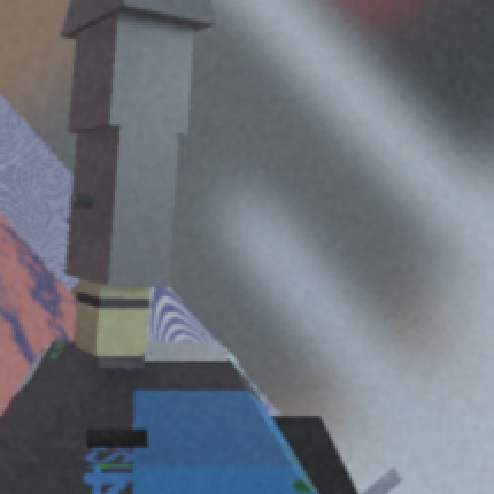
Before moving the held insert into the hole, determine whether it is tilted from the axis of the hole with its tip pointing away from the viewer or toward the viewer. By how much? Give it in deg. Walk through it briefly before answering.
Tip at (109, 351)
20 mm back along its center line: (127, 111)
If it were straight, that would be at (110, 110)
The difference has a component of 0.8 px away from the viewer
At about 1.27 px/mm, that's 0.8 / 1.27 = 0.6 mm
Its rear end leans asin(0.6 / 20) = 2° that way, so its tip points toward the viewer
Answer: Toward, 2°

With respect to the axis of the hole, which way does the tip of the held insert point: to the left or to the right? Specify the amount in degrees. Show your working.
Tip at (109, 351)
20 mm back along its center line: (127, 111)
If it were straight, that would be at (110, 110)
The difference has a component of 16.5 px to the right
At about 11.42 px/mm, that's 16.5 / 11.42 = 1.4 mm
Its rear end leans asin(1.4 / 20) = 4° that way, so its tip points to the left
Answer: Left, 4°

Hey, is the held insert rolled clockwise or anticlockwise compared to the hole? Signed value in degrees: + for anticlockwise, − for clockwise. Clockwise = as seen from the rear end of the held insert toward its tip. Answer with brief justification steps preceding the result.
Across its tip, its midline runs from (87, 351) to (131, 351)
Matched to the hole, that would run from (85, 349) to (133, 353)
So it's rolled about 27° anticlockwise
Answer: 27

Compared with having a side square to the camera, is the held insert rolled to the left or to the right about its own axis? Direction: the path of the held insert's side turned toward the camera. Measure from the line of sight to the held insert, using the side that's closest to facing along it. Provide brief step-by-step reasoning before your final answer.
Across its tip, its midline runs from (87, 351) to (131, 351)
Square to the camera, that would run from (85, 349) to (133, 353)
So it's rolled about 26° to the right
Answer: Right

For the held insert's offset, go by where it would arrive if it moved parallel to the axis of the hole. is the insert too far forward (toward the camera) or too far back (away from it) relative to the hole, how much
too far forward, 1.7 mm

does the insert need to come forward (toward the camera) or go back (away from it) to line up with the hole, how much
back, 1.7 mm

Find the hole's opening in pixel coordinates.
(116, 437)

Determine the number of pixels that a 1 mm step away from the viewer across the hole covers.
3.7

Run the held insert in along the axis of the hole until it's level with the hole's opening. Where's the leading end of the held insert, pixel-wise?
(108, 444)

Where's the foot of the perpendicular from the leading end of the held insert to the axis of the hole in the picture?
(116, 347)

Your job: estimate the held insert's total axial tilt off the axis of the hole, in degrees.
5°
